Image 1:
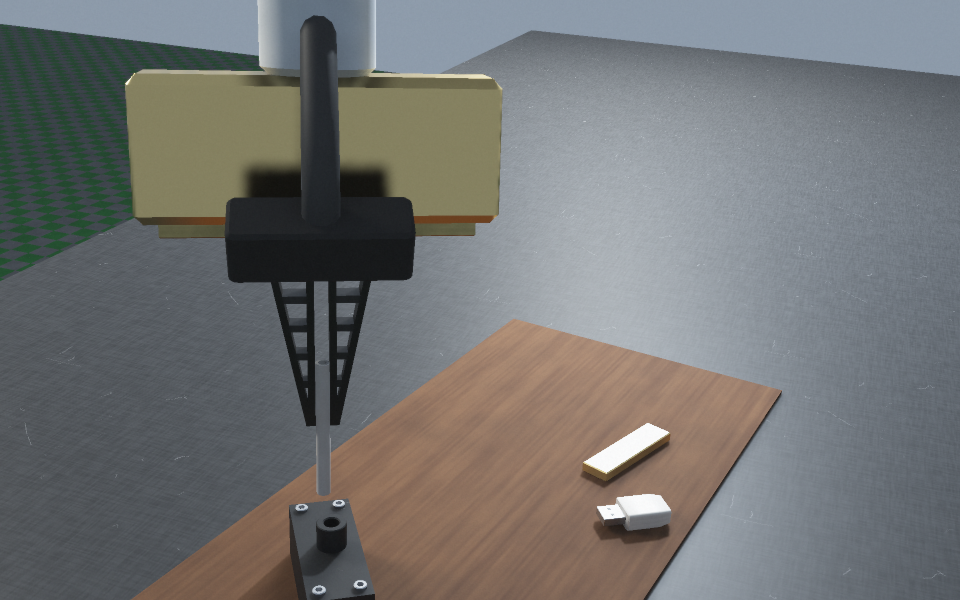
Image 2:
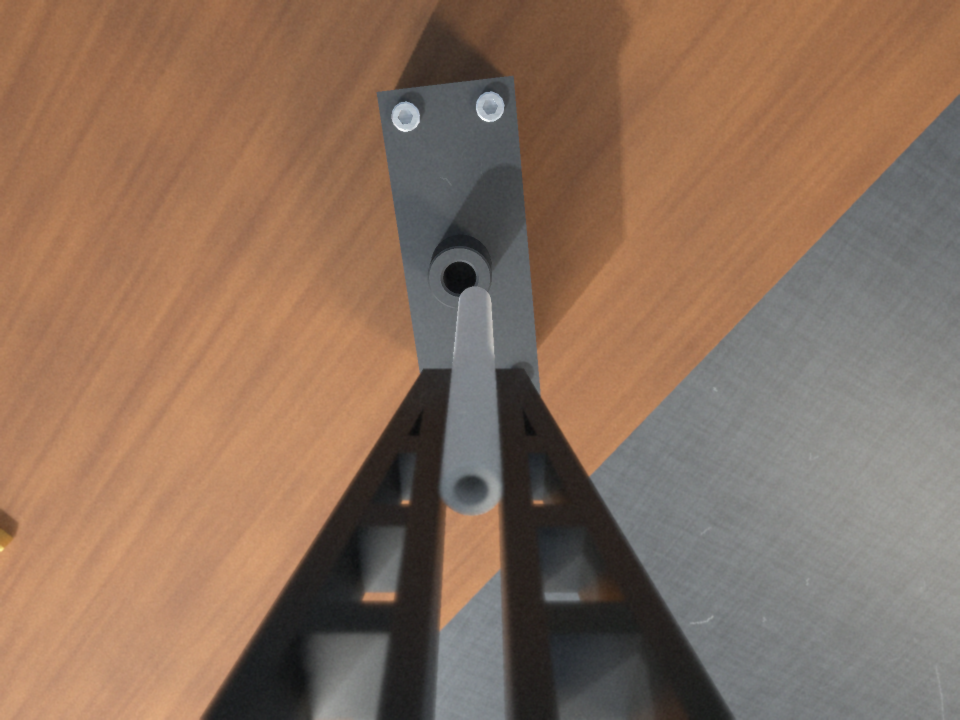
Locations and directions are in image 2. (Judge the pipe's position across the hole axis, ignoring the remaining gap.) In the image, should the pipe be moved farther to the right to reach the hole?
No
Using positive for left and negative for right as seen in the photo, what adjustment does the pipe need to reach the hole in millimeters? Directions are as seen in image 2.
+3.3 mm
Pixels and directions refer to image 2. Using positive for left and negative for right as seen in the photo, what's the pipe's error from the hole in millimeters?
-3.3 mm
